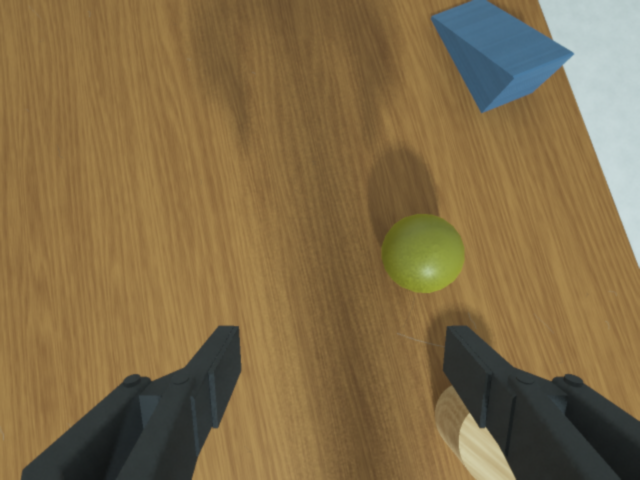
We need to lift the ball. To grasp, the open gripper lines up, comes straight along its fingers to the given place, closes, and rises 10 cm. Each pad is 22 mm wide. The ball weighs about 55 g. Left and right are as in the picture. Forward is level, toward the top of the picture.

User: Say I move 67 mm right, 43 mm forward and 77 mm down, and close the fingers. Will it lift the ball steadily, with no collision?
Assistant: Yes
